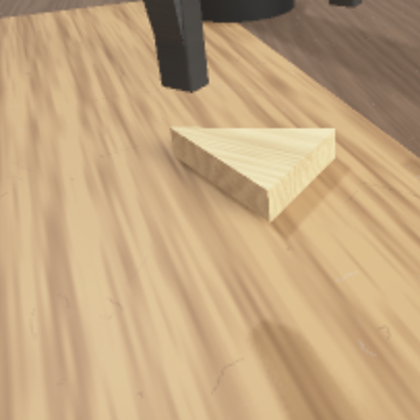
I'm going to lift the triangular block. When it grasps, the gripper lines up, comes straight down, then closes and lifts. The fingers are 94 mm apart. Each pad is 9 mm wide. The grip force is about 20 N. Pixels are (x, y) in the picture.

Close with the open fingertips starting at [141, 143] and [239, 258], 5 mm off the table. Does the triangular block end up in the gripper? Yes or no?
No
